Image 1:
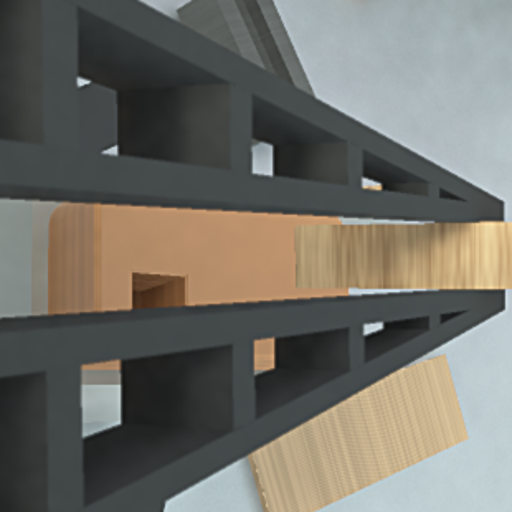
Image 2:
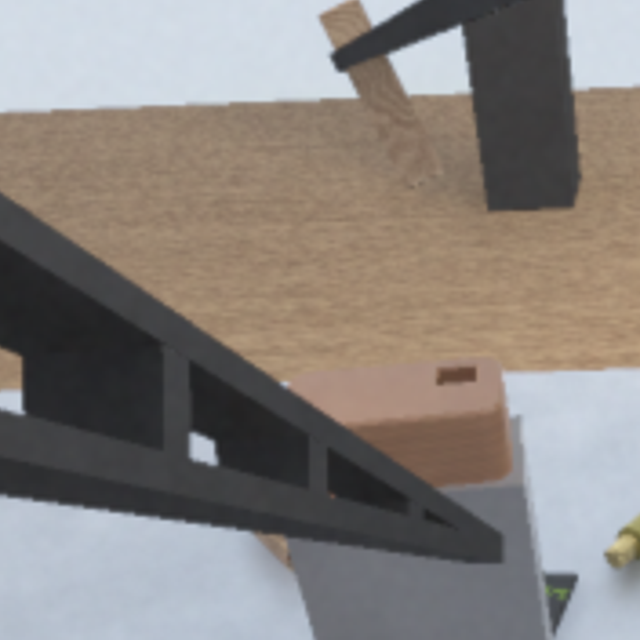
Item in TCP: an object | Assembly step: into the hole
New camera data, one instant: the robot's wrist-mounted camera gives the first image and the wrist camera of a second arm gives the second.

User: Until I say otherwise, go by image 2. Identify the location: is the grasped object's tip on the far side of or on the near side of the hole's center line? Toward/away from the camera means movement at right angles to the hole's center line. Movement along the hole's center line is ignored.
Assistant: Far side
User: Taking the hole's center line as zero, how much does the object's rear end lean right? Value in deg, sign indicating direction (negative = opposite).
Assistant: -19
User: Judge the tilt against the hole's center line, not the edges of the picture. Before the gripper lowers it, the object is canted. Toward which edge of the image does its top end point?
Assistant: Left
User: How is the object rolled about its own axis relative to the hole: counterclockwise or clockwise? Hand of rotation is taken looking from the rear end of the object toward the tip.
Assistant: Counterclockwise
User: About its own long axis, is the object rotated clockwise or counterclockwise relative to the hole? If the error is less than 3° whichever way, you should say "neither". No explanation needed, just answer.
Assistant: Counterclockwise
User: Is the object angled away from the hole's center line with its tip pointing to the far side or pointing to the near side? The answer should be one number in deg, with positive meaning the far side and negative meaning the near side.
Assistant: -11
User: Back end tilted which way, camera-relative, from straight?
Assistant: Away from the camera.
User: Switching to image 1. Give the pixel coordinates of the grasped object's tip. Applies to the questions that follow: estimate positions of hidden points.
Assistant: (312,256)
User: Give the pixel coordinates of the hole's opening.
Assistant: (160,300)
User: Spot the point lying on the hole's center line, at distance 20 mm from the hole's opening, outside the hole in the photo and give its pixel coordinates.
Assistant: (215,282)
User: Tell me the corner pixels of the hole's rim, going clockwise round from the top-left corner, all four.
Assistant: (133,271), (186,276), (187,327), (133,325)
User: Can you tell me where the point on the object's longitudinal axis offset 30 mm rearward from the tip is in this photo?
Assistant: (469,255)
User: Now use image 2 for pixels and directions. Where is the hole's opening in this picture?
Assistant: (456,374)
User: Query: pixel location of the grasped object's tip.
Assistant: (425,179)
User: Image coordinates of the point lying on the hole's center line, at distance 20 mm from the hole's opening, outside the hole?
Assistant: (444,303)
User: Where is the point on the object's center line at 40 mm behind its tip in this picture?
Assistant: (340,12)
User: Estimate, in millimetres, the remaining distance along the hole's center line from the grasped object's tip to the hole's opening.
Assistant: 51.3 mm
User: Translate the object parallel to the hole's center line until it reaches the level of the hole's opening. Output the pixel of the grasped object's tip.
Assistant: (458,372)
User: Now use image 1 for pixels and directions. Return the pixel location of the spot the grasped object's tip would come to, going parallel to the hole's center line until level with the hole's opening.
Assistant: (158,305)
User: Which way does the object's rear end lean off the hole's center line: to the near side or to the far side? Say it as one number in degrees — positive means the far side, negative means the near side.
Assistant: 16
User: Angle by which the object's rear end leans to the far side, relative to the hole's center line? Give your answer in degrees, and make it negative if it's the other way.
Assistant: 16
